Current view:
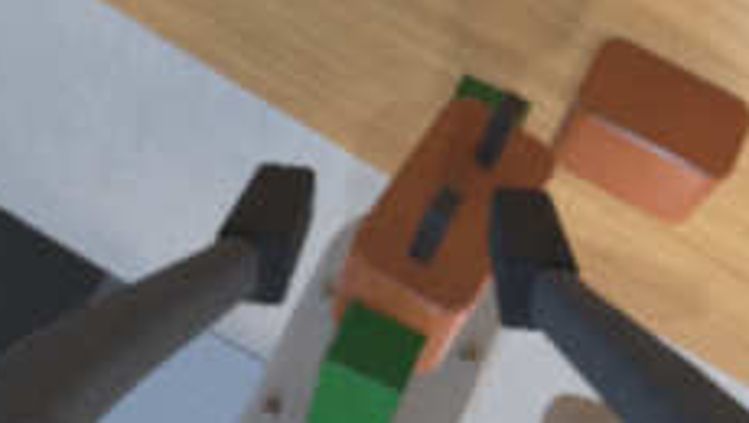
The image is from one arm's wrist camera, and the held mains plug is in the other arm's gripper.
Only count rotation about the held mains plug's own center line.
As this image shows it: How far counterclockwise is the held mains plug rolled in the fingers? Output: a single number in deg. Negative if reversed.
-8
